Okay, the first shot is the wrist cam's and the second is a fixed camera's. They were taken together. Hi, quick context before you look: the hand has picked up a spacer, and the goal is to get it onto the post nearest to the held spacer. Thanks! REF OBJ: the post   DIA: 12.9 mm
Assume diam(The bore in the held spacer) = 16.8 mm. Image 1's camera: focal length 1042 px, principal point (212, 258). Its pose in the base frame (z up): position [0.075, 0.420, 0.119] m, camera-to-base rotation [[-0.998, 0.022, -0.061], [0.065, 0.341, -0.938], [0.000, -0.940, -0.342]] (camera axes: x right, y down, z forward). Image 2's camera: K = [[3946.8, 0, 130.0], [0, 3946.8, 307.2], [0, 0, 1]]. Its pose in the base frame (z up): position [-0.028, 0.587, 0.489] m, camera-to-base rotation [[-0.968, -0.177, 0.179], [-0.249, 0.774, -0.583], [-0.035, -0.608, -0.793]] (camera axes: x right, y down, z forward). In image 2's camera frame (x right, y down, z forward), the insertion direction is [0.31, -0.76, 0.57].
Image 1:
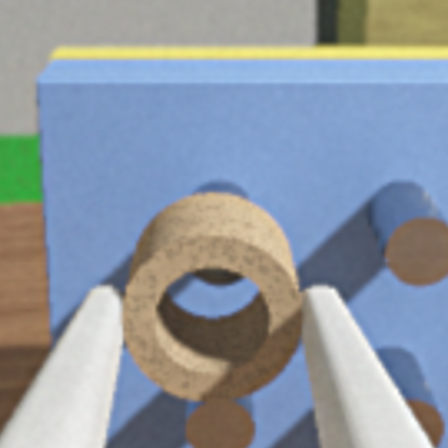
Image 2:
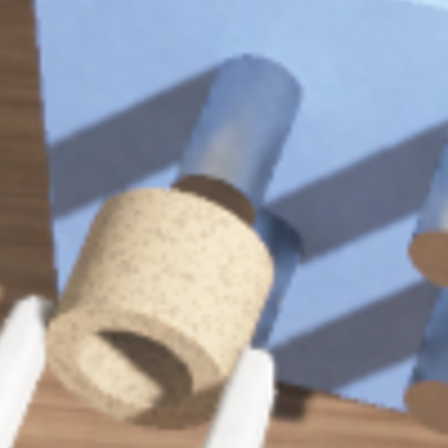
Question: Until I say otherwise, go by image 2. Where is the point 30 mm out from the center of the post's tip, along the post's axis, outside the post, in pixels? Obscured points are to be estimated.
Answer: (146, 369)
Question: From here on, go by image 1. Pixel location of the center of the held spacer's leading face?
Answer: (212, 269)
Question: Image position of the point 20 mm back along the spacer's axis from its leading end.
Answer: (212, 317)
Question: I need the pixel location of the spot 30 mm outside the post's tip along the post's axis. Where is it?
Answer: (222, 321)
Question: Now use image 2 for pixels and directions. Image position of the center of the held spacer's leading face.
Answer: (182, 250)
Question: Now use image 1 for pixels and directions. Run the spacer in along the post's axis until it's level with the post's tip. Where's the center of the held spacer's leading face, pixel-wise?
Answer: (212, 251)
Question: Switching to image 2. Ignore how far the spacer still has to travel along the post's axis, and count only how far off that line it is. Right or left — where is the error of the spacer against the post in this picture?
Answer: Left
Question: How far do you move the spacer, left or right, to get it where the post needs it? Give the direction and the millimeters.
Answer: 1 mm right
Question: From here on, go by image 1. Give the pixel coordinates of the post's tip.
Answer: (220, 252)
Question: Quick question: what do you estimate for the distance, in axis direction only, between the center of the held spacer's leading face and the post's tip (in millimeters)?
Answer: 9 mm
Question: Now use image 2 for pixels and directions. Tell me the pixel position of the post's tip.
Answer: (212, 205)
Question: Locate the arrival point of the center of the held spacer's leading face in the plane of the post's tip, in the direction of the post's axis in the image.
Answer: (202, 202)
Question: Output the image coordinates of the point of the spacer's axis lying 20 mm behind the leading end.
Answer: (138, 360)
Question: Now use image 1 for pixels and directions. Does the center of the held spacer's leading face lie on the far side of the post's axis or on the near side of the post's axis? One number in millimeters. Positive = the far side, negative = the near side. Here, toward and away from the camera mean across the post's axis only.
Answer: 0
